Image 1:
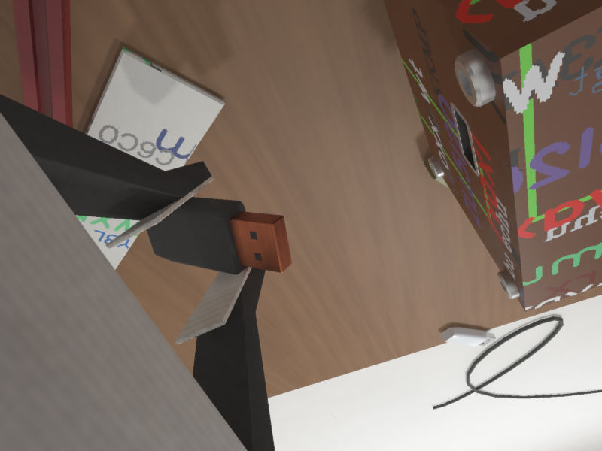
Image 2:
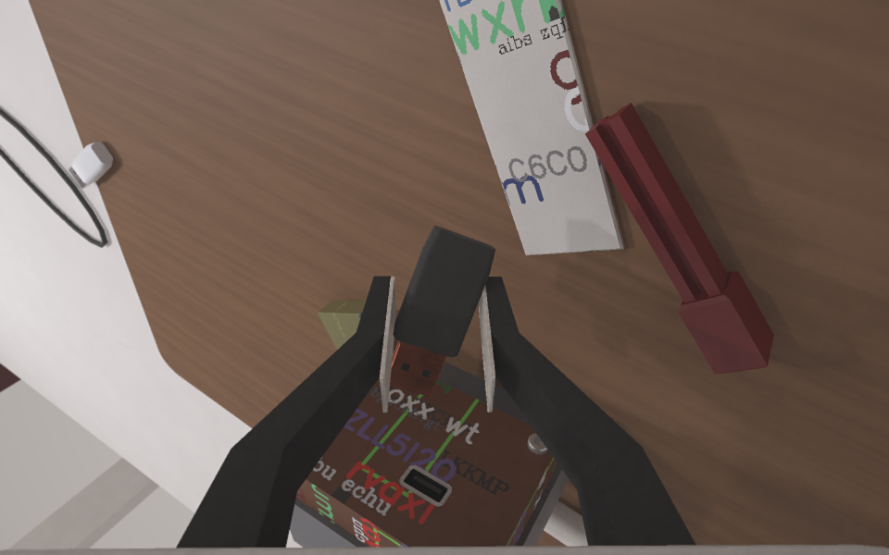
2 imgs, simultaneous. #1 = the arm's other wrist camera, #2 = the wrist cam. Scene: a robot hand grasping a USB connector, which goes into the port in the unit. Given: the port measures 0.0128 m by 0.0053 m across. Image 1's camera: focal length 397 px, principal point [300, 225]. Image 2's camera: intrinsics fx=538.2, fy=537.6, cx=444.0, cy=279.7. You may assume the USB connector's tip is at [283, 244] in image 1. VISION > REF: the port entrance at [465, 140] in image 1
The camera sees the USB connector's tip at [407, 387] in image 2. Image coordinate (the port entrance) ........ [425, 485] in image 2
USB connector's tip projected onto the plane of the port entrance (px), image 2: [412, 477]
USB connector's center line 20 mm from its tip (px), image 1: [214, 234]
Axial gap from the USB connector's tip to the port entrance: 40.9 mm
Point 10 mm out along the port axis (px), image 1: [413, 165]
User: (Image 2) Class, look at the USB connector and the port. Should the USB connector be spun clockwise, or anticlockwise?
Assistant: clockwise
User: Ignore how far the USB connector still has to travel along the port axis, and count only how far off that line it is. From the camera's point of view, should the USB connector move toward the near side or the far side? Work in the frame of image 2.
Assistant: Toward the near side.
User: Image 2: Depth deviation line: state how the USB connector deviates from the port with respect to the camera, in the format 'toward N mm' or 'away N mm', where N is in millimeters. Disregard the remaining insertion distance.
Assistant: away 2.6 mm
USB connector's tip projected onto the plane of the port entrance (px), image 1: [469, 157]
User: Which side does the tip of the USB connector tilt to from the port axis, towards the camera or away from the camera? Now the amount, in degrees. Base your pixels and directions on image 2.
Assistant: 26° towards
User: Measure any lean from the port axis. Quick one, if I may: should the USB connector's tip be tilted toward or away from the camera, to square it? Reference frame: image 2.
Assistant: Away
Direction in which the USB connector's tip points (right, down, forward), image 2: [-0.35, 0.92, 0.17]
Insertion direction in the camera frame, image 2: [-0.01, 0.78, 0.62]
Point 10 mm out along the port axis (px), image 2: [425, 465]
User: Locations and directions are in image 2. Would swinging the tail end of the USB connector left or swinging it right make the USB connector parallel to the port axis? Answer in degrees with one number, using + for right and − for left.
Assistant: -22
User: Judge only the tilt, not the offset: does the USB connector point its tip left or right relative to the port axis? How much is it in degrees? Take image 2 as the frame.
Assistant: 22° left
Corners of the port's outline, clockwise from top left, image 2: [412, 467], [448, 488], [439, 503], [402, 481]
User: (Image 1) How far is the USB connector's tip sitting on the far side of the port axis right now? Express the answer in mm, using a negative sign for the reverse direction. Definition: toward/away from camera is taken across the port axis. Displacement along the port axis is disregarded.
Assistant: 3.4
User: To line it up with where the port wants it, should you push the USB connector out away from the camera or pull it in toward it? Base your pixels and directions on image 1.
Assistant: Pull in
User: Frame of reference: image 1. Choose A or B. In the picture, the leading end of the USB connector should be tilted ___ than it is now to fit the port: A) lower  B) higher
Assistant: B
